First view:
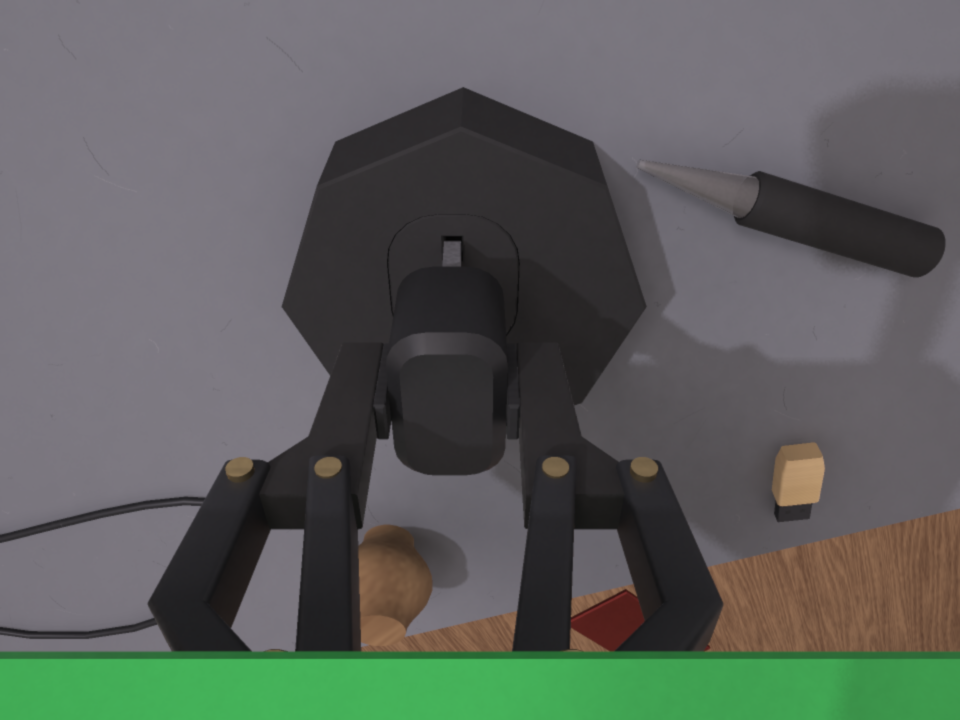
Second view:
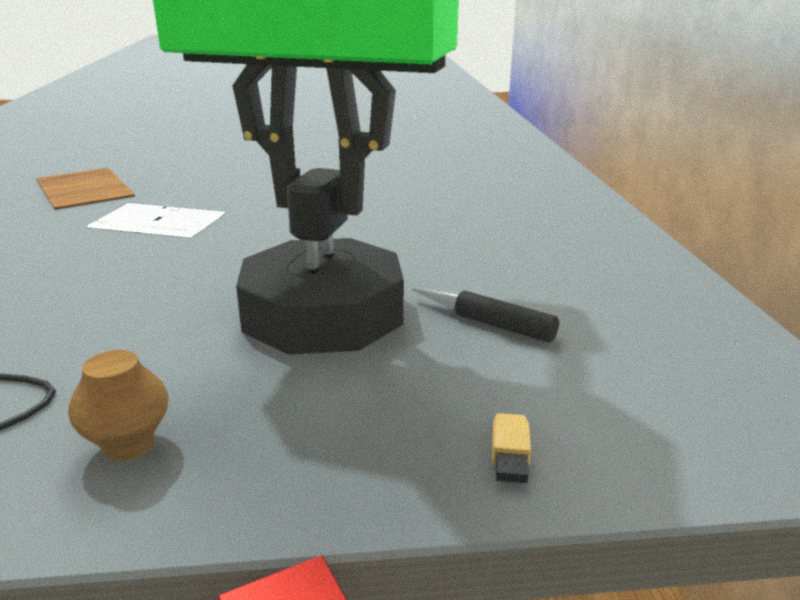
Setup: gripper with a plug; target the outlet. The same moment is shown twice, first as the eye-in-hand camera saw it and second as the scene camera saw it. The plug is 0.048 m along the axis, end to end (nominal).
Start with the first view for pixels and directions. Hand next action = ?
It's lined up and straight, so guide it straight in.
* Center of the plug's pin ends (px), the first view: [453, 290]
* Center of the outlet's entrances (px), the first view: [453, 287]
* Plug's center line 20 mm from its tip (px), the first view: [451, 337]
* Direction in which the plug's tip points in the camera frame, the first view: [0.00, -0.62, 0.79]
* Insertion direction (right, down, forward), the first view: [0.00, -0.62, 0.78]
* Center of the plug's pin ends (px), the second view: [321, 260]
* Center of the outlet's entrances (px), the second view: [321, 263]
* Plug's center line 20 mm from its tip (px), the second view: [319, 226]
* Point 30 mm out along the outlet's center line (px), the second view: [318, 212]
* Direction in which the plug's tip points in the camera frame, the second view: [-0.01, 0.89, 0.45]
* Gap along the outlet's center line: 1.7 mm
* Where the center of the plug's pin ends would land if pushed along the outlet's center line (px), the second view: [321, 262]
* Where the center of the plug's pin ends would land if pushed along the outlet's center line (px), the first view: [454, 286]

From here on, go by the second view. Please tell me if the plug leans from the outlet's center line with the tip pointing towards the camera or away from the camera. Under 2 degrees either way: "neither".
neither
